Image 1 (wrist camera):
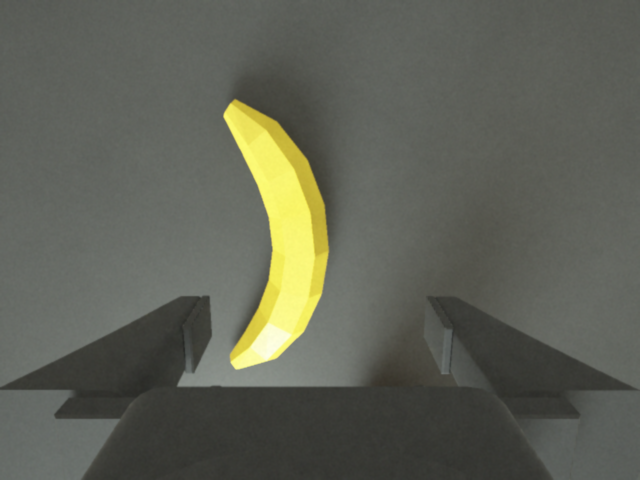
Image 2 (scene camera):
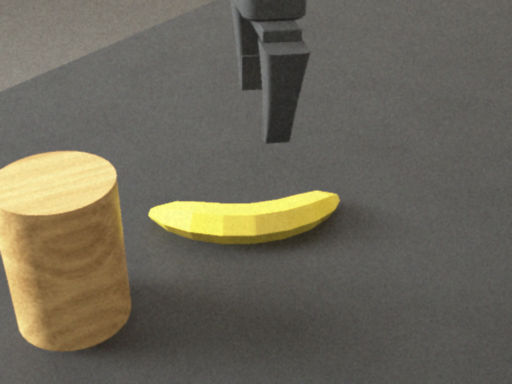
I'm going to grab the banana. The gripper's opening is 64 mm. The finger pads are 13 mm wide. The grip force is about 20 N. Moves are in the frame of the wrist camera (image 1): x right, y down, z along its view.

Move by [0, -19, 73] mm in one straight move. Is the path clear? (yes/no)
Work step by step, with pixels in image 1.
Path of the gripper's tip: [318, 315] to [318, 247]
Height above the table: 95 mm to 19 mm
Nothing is in the way.
Answer: yes
